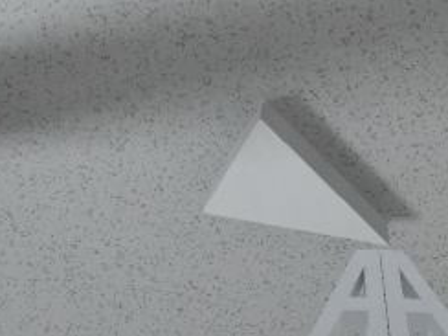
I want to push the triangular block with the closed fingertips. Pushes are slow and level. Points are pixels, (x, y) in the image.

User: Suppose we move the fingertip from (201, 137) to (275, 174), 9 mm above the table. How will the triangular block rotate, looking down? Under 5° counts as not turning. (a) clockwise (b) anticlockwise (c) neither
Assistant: c
